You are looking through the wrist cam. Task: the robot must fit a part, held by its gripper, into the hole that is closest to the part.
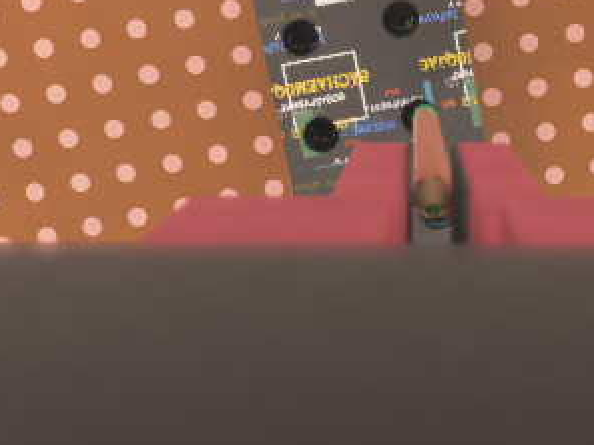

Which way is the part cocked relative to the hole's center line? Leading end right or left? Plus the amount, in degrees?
1.6° right
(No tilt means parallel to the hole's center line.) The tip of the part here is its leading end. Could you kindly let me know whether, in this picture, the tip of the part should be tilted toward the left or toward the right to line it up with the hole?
The tip should be tilted toward the left.
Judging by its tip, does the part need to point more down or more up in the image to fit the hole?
up
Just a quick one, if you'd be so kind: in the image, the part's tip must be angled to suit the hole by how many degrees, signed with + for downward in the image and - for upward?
-8.4°
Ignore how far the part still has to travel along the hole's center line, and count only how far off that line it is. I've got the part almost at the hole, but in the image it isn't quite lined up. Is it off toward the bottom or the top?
top
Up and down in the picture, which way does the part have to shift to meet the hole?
Down
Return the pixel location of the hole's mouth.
(419, 117)
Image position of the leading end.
(425, 116)
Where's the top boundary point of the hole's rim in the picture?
(419, 100)
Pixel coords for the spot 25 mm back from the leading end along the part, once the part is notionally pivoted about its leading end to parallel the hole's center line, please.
(428, 136)
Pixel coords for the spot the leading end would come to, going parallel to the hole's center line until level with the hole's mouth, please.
(423, 99)
